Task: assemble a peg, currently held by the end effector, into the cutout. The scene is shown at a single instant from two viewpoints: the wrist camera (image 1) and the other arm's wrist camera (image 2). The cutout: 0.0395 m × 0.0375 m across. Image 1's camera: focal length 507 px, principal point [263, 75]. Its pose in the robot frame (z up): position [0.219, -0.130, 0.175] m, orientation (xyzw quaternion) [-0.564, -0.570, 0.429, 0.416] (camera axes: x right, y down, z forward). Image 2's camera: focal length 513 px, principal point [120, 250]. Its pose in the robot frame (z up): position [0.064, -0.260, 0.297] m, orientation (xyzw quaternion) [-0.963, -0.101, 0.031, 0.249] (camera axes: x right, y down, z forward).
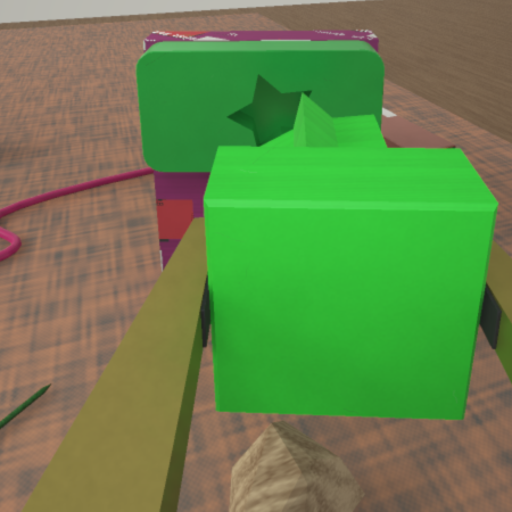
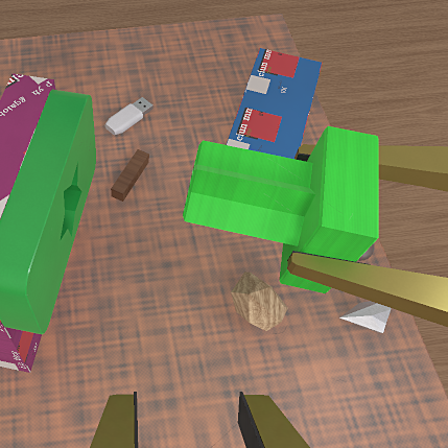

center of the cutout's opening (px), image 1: [273, 116]
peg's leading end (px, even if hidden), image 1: [320, 146]
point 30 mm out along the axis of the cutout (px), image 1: [273, 145]
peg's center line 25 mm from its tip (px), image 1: [325, 186]
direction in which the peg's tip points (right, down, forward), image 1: [0.05, -0.32, 0.95]
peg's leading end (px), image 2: [189, 184]
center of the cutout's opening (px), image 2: [71, 204]
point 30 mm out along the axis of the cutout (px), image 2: [133, 215]
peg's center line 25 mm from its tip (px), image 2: [243, 195]
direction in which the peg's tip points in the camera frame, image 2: [-0.97, -0.22, 0.09]
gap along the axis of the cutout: 53.3 mm
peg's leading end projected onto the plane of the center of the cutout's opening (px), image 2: [77, 165]
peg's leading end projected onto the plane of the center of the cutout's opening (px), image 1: [309, 94]

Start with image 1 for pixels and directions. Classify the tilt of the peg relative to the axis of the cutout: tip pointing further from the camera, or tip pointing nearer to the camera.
nearer

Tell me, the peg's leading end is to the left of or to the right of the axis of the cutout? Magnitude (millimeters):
16.6 mm right

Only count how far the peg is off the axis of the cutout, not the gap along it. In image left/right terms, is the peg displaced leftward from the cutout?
No

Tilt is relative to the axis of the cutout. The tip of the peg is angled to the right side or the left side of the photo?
It is angled to the right side.

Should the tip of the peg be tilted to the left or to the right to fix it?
The tip should be tilted to the left.

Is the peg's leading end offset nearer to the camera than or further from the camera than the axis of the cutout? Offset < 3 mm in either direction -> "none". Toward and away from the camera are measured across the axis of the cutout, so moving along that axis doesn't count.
nearer
